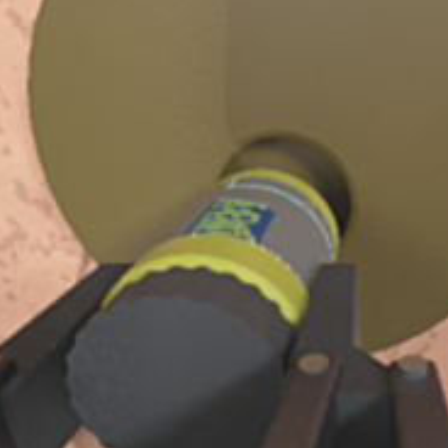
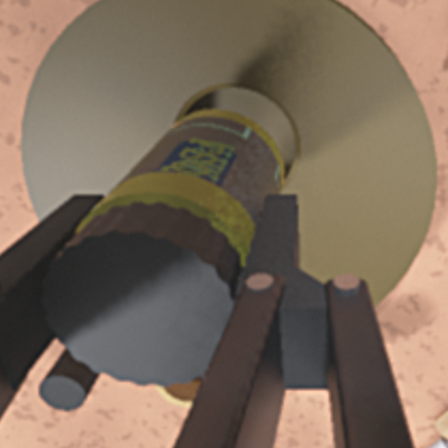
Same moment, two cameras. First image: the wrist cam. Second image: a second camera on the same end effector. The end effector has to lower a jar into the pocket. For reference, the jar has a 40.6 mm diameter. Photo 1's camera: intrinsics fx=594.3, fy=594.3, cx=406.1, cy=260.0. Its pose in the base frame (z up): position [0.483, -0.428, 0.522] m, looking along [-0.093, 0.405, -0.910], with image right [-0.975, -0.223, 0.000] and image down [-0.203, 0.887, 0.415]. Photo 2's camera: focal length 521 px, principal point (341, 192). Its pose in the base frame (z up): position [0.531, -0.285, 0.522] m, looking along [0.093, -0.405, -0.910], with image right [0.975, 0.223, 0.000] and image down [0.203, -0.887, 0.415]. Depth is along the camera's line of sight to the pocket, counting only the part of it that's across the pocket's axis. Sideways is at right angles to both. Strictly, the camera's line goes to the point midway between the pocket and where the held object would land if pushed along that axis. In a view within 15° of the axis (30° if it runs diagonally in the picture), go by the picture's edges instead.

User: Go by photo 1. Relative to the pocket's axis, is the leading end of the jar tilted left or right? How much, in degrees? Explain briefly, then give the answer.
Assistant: Leading end at (268, 236)
50 mm back along its center line: (220, 322)
If it were straight, that would be at (218, 325)
The difference has a component of 0.3 px right
At about 4.84 px/mm, that's 0.3 / 4.84 = 0.1 mm
Its back end leans asin(0.1 / 50) = 0° that way
So: 0°
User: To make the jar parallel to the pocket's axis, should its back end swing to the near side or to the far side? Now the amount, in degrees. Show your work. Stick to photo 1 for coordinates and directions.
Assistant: If it were straight, the jar would be seen about 26° from end-on
It's seen about 24° from end-on
Its back end leans 26 - 24 = 2° to the near side, so its leading end points to the far side
So: far side, 2°
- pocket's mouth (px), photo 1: (283, 204)
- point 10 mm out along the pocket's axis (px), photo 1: (277, 214)
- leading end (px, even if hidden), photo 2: (223, 167)
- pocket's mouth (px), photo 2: (236, 147)
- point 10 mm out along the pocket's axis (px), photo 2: (231, 156)
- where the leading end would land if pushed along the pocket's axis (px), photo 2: (236, 143)
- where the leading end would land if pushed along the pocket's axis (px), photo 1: (283, 208)
